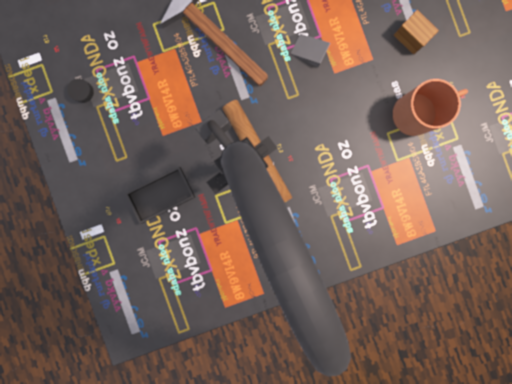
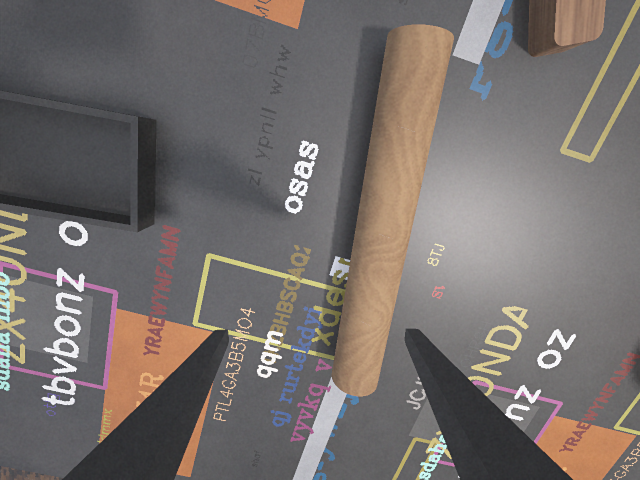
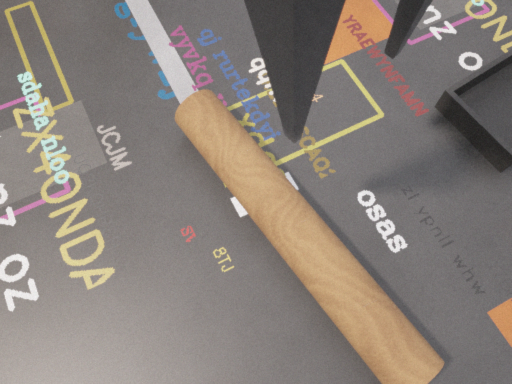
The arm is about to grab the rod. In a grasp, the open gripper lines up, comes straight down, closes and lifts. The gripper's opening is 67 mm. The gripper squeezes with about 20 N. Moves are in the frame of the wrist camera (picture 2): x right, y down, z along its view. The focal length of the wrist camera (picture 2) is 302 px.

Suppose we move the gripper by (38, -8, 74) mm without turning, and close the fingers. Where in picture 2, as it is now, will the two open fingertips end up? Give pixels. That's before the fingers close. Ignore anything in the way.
(325, 285) and (432, 285)

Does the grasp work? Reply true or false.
false
